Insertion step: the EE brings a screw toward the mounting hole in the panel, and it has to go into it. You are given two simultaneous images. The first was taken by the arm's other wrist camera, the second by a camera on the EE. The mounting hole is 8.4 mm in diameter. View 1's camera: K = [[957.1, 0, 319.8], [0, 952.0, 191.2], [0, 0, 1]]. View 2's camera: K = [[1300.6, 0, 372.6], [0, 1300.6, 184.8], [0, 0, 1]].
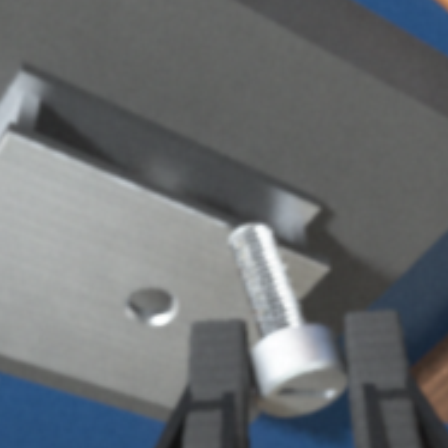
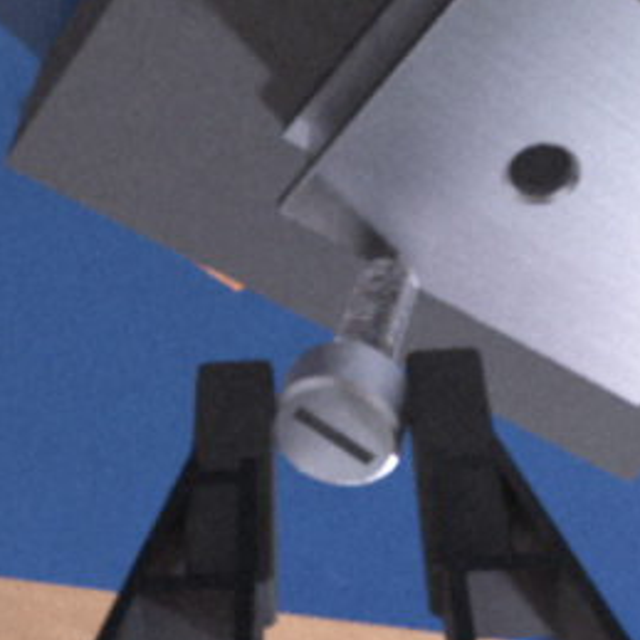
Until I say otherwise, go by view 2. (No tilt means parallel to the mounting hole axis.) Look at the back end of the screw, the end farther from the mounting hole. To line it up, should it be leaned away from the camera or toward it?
Away
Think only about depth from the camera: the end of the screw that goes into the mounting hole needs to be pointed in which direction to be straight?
Toward the camera
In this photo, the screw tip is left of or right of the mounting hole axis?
Left
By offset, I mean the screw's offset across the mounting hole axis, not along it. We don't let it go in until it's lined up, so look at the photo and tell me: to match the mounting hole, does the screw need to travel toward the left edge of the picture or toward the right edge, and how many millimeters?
Toward the right edge, 21 mm
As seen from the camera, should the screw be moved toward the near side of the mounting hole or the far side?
near
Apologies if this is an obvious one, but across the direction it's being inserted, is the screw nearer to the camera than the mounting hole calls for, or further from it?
further
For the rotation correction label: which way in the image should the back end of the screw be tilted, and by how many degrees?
Right, 11°
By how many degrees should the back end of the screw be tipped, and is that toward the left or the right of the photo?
11°, toward the right.
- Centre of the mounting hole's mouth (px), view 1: [151, 306]
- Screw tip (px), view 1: [250, 237]
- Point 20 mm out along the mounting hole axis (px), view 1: [149, 393]
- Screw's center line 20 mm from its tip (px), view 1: [283, 329]
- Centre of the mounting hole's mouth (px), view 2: [541, 174]
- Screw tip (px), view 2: [388, 282]
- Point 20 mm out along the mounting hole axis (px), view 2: [560, 279]
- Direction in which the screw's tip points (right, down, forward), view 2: [0.20, -0.47, 0.86]
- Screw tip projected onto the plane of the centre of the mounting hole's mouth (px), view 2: [388, 277]
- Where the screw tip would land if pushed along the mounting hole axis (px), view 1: [249, 233]
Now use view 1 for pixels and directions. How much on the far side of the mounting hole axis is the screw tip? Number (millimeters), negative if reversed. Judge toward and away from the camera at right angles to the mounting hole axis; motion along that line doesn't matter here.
-18
